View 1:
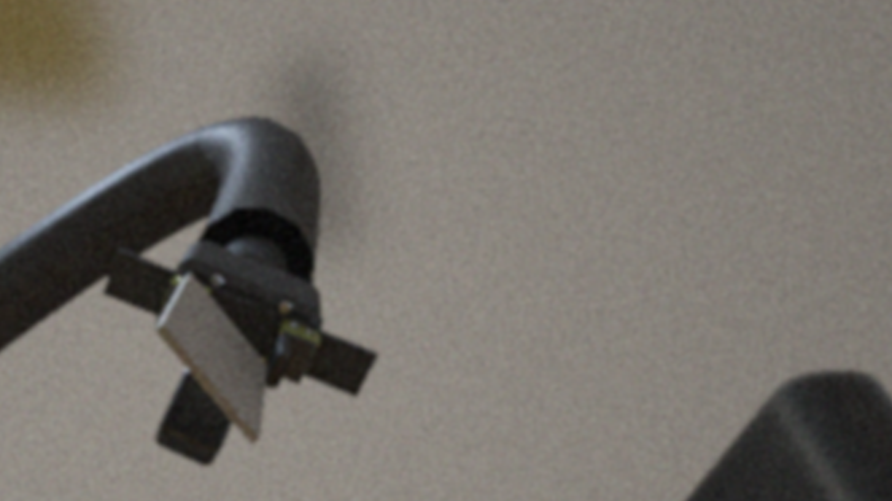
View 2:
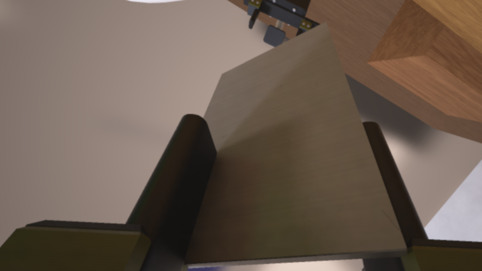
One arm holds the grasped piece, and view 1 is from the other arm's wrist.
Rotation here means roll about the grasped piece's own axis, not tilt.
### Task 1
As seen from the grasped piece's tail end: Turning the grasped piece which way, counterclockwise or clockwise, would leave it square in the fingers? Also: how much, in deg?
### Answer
Clockwise, 29°
